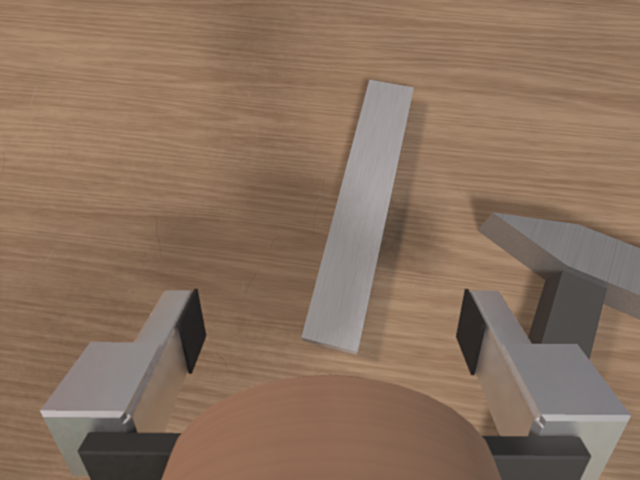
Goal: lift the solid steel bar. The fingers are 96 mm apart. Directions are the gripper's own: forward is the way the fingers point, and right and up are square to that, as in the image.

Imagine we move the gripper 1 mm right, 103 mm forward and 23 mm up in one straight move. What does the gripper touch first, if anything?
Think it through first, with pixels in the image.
Path of the gripper's tip: (330, 312) to (331, 165)
Height above the table: 67 mm to 19 mm
Nothing is in the way.
Answer: Nothing
